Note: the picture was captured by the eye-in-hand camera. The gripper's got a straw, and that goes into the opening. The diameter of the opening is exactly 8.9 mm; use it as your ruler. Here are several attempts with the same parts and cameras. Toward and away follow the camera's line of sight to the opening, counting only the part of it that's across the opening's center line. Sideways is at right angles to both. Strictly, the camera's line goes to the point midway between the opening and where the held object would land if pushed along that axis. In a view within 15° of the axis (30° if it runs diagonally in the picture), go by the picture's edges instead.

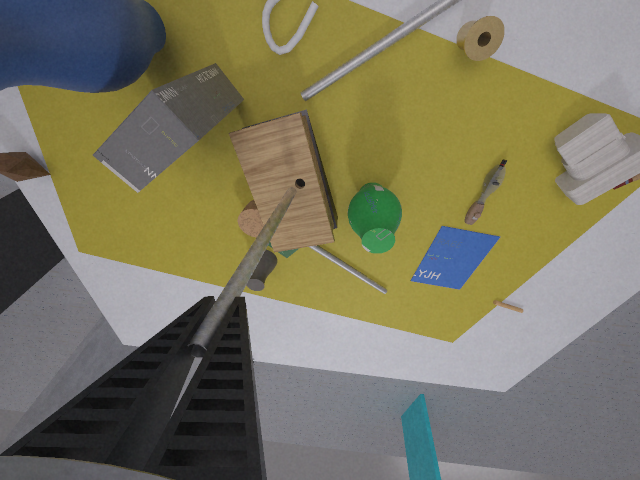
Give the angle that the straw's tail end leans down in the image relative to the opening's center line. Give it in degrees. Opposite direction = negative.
+1
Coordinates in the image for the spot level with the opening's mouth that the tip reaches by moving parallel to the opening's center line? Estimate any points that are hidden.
(294, 187)

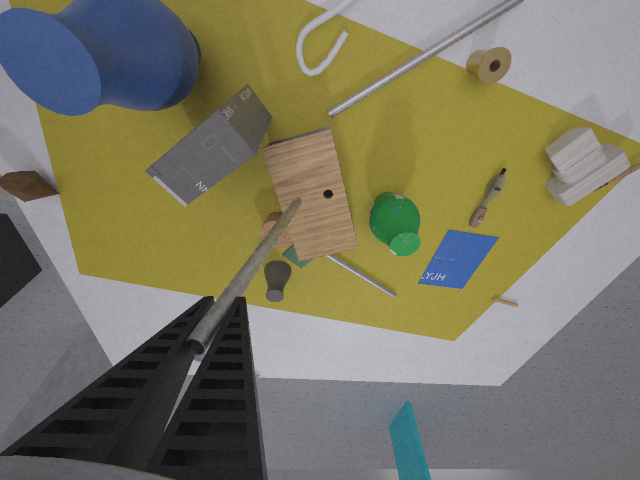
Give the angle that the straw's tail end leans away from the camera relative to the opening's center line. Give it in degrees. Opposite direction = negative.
+1
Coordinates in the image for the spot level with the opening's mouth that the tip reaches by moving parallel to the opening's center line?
(299, 194)

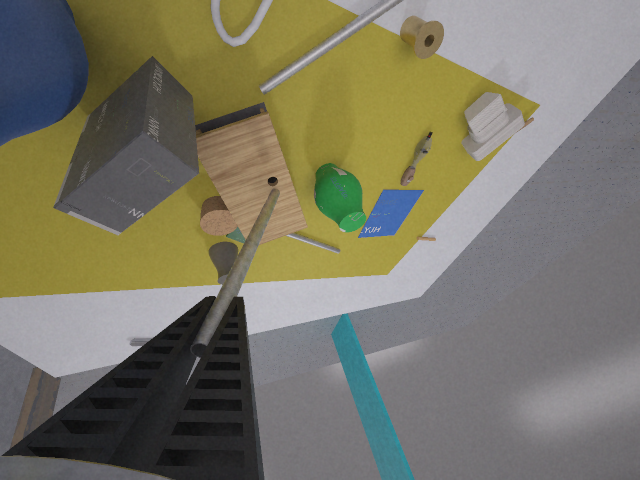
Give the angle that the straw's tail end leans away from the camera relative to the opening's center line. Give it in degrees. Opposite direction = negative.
-14
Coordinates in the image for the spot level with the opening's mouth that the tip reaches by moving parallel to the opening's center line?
(273, 185)

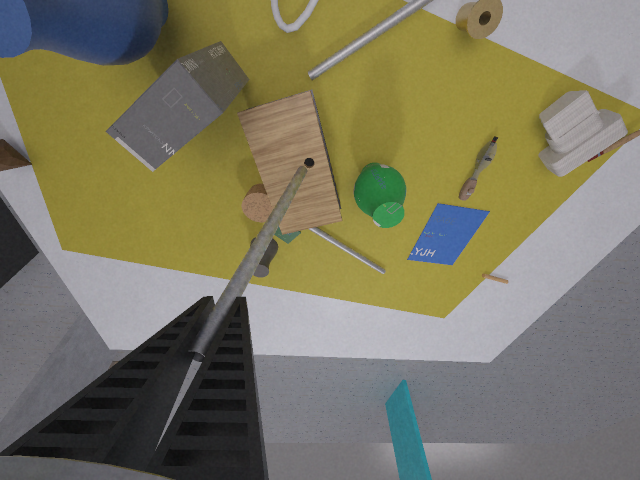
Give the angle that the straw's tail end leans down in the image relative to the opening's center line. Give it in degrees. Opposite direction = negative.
+9
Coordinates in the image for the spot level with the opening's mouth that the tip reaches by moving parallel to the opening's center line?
(304, 162)

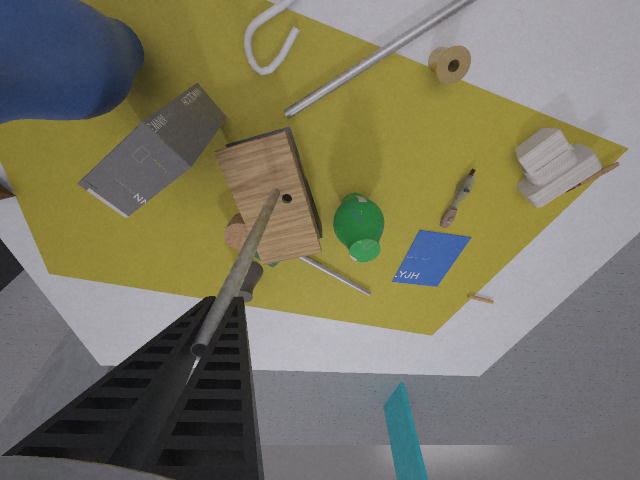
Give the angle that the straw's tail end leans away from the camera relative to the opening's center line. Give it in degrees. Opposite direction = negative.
0
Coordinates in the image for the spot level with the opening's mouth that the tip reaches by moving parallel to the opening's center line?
(277, 189)

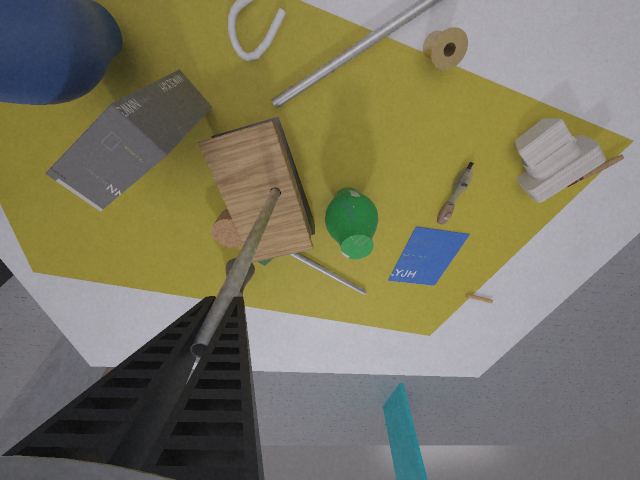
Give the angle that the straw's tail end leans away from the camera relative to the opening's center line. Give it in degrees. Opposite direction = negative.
0
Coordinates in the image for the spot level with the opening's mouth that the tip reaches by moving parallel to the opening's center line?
(275, 192)

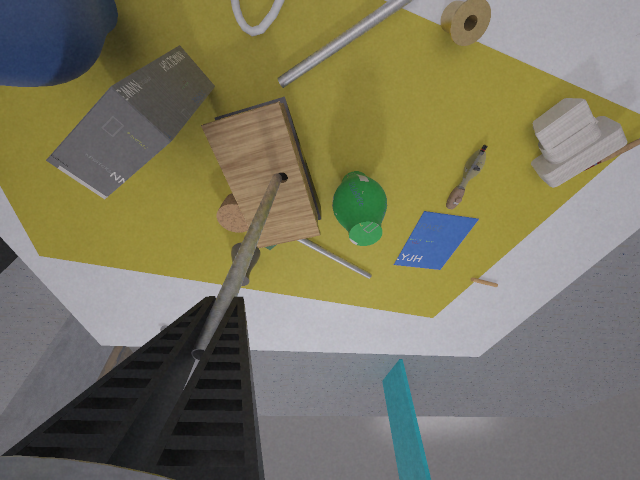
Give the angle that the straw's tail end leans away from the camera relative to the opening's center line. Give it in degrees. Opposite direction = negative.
+1
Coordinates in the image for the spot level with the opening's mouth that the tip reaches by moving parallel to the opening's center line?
(277, 177)

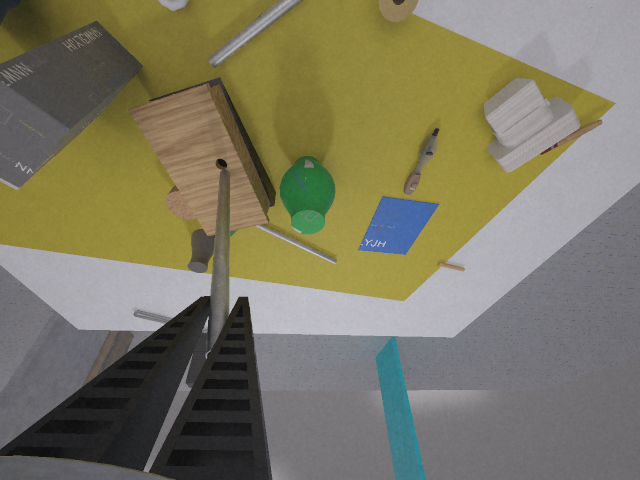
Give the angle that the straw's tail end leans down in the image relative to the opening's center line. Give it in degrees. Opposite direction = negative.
-1
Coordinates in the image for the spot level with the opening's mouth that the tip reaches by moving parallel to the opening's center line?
(226, 172)
